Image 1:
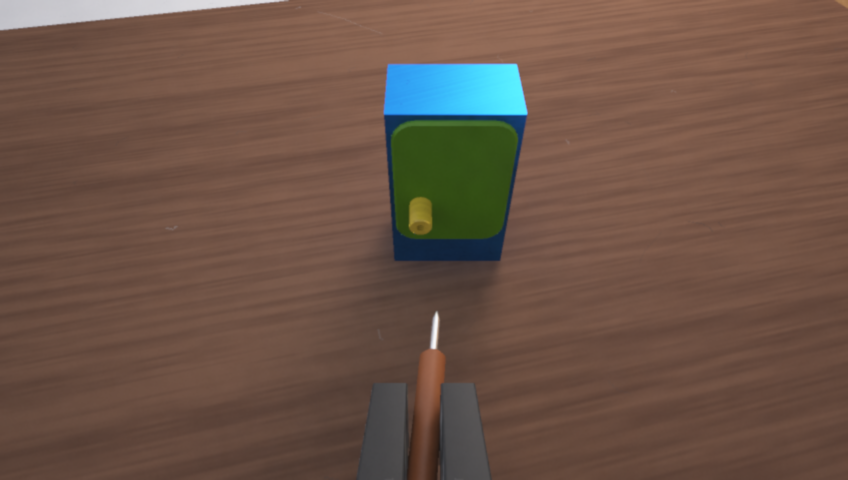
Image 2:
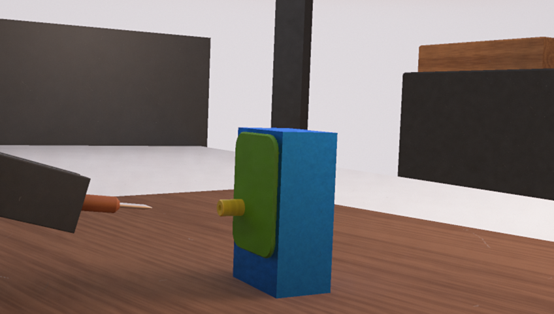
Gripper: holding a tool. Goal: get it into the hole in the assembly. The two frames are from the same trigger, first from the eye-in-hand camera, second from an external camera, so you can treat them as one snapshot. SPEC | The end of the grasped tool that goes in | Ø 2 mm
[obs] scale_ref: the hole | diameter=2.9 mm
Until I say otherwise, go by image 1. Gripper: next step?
Tilt the tool's tail end 5 degrees to the right and 6 degrees further from the camera, pivoting on its tip. Move the tool 4.7 mm to the left and 1.9 mm further from the camera. Then guide it straight in.

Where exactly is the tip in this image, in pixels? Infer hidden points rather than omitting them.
(436, 311)

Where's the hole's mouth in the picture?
(420, 228)

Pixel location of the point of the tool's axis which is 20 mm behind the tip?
(431, 374)

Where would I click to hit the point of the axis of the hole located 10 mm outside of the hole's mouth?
(420, 252)

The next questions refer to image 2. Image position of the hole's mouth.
(219, 208)

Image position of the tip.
(151, 207)

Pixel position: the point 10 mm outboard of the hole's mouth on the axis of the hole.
(198, 208)

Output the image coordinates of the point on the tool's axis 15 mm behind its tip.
(115, 204)

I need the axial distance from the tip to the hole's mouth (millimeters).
32.7

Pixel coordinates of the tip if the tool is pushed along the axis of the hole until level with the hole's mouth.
(224, 205)

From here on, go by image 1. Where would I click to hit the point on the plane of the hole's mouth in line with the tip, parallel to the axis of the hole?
(435, 224)
